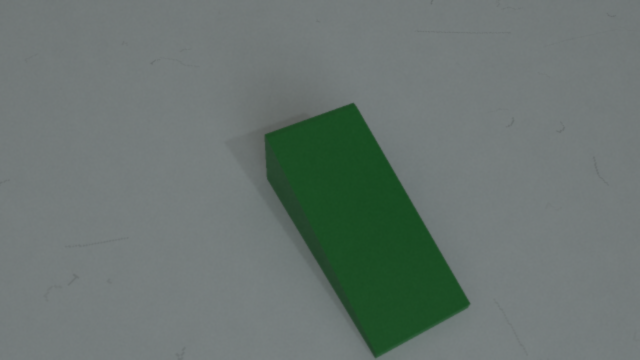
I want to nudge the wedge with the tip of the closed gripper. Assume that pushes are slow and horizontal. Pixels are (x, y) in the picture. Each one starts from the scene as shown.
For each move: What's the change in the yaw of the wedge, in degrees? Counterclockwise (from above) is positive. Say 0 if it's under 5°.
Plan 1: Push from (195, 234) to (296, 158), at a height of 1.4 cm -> -27
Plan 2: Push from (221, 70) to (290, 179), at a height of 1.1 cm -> 24
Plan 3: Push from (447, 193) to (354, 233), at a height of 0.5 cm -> -39
